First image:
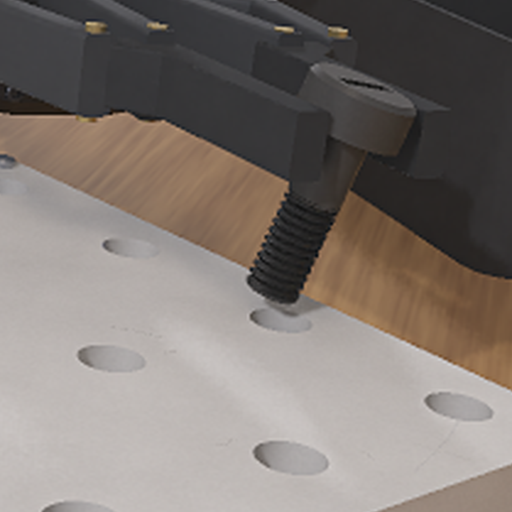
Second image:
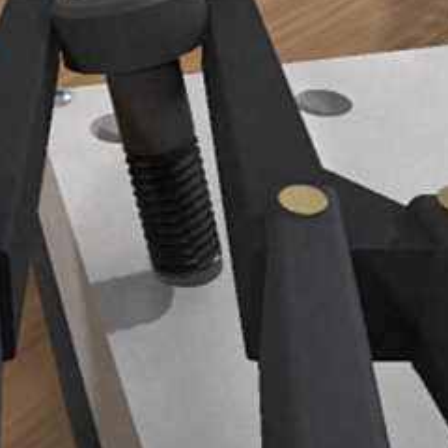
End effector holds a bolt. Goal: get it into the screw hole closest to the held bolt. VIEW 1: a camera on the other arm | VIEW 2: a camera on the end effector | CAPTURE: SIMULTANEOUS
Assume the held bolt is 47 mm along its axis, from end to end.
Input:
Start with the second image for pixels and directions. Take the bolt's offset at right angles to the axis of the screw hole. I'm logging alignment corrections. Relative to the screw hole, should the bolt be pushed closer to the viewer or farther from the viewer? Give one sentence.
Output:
It should be pushed farther from the viewer.
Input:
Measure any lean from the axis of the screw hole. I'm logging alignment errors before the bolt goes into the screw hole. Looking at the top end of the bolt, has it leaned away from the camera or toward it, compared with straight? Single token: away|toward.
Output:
away
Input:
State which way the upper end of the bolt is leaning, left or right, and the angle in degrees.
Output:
Left, 13 degrees
